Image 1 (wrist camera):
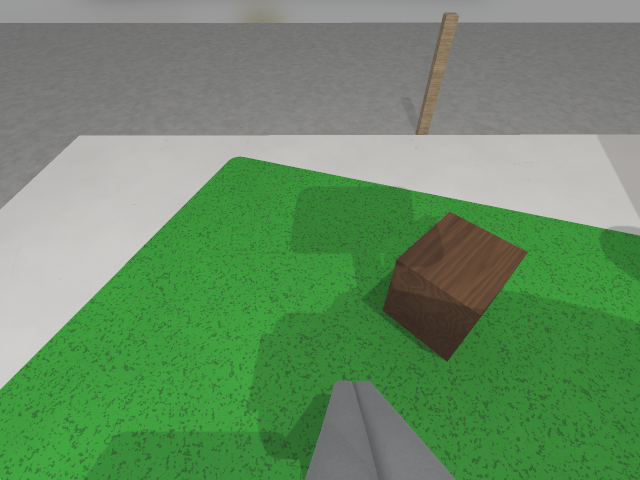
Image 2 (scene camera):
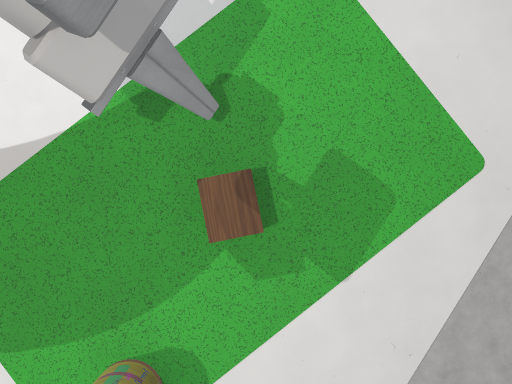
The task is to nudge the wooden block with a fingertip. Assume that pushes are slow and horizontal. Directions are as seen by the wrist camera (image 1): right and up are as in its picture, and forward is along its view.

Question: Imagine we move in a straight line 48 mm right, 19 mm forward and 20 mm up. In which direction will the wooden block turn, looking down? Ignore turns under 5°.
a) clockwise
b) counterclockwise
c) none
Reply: b

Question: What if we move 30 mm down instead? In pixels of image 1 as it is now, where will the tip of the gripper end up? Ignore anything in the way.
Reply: (352, 470)

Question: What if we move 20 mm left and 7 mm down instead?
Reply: (299, 409)
